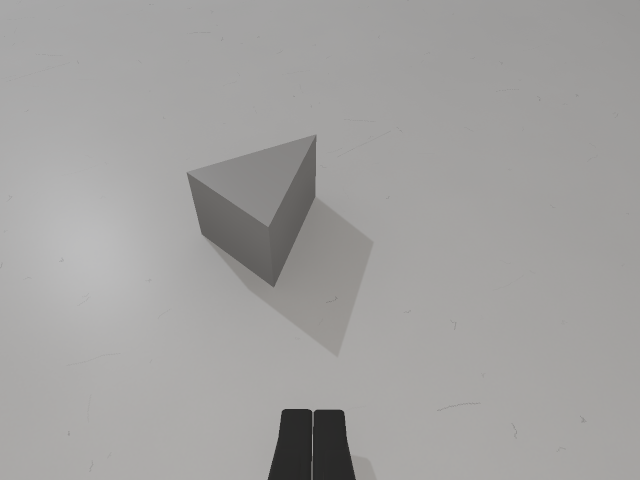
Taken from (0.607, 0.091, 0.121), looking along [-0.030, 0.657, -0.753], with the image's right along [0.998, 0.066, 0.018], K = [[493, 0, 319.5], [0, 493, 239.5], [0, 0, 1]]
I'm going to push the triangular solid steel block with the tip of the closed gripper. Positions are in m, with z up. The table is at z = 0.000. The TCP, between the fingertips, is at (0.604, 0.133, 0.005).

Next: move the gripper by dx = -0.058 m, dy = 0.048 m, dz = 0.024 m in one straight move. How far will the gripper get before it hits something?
All the way
